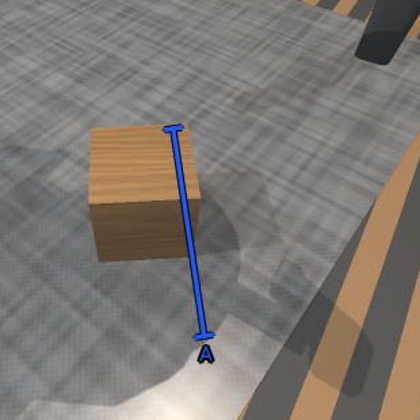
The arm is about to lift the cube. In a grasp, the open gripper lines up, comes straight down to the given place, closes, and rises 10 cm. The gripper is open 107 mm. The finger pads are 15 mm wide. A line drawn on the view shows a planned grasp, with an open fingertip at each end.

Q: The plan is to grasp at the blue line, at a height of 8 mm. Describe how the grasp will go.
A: It's held firmly, and lifts cleanly.
